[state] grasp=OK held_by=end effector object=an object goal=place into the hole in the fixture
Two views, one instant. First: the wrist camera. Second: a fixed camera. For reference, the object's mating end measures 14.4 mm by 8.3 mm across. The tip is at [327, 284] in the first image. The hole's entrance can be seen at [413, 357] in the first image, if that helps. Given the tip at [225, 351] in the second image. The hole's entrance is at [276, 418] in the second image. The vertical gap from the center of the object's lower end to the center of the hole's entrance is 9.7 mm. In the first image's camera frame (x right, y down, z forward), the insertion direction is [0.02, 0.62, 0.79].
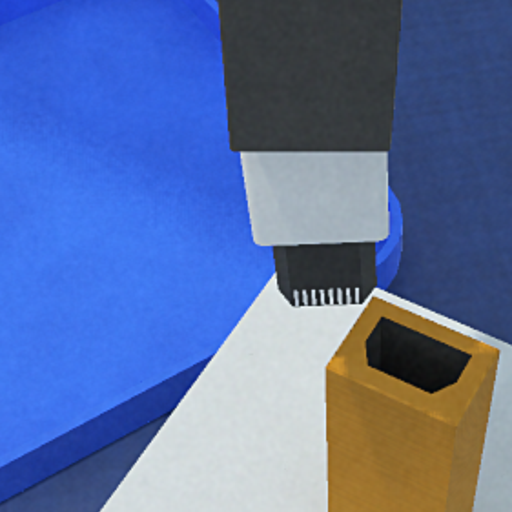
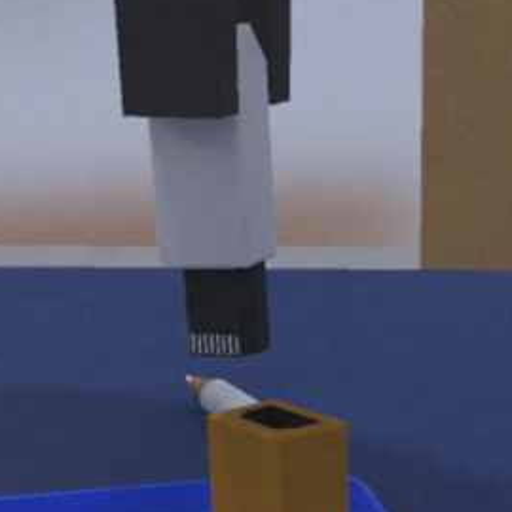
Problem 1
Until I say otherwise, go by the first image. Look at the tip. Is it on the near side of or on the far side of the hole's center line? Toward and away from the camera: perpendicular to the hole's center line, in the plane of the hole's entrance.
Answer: Far side
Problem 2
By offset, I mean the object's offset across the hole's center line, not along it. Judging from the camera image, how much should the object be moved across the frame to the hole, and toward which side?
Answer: 12.9 mm toward the right
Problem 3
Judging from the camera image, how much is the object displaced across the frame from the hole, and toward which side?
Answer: 12.9 mm toward the left
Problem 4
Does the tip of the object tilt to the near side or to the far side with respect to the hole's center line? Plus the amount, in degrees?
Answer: Near side, 1°
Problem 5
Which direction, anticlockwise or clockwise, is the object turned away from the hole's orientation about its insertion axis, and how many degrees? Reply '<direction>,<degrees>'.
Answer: anticlockwise,29
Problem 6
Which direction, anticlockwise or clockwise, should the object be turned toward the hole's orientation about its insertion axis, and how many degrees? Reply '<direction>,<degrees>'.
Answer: clockwise,29
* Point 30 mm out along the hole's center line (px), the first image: [423, 226]
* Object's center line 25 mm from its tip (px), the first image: [317, 163]
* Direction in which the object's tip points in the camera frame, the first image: [0.06, 0.63, 0.77]
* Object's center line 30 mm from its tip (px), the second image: [213, 184]
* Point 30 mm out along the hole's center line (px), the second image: [271, 249]
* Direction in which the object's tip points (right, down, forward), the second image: [0.07, 0.94, 0.34]
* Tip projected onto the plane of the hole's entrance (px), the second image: [227, 403]
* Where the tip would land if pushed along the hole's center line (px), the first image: [328, 323]
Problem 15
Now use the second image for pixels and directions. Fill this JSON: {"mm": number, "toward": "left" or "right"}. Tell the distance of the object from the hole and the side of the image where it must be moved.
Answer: {"mm": 8.8, "toward": "right"}
